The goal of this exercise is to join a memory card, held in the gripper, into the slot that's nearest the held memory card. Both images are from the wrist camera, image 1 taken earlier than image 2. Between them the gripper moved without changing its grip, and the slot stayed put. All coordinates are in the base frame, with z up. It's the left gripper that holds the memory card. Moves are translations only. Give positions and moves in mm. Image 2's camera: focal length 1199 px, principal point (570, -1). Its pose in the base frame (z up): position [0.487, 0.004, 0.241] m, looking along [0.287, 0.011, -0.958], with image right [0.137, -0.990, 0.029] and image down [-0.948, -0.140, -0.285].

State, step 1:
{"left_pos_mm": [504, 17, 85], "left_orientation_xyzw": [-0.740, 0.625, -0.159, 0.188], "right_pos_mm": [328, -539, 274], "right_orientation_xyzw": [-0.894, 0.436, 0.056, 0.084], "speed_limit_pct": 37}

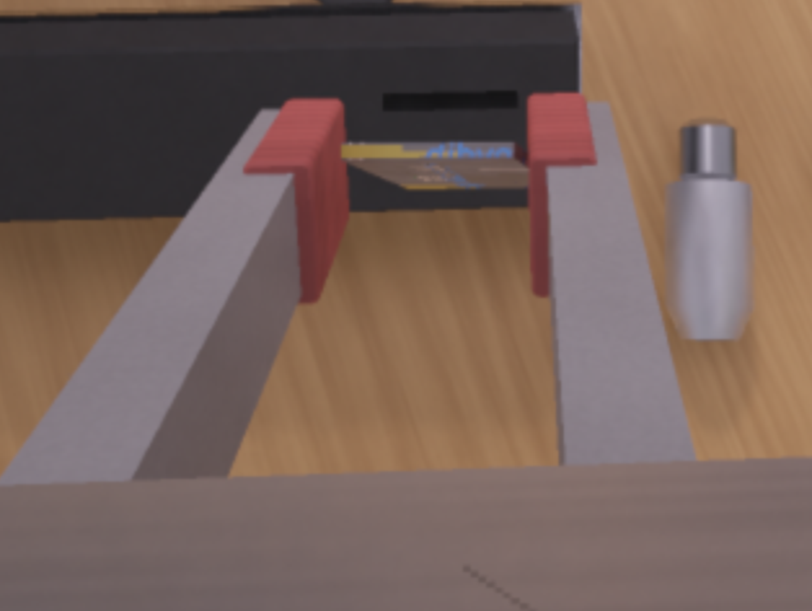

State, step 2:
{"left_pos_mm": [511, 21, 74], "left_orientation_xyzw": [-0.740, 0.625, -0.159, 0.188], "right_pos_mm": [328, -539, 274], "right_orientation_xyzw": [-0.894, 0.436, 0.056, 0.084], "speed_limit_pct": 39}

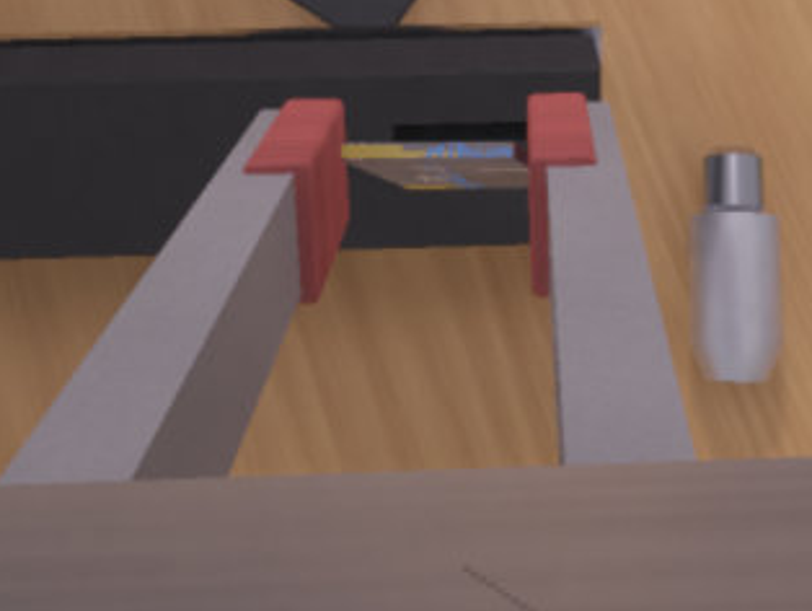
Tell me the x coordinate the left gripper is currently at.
511
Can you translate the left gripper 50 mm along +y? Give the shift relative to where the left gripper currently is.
[0, 50, 0]
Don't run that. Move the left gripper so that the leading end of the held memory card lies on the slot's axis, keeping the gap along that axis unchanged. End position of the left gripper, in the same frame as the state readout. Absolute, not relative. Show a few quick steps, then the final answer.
Now at [511, 21, 74]
Move by [-1, 4, 0]
x: 511 - 1 = 510
y: 21 + 4 = 25
z: 74 + 0 = 74
=> [510, 25, 74]
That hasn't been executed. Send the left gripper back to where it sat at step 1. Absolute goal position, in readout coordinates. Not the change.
[504, 17, 85]
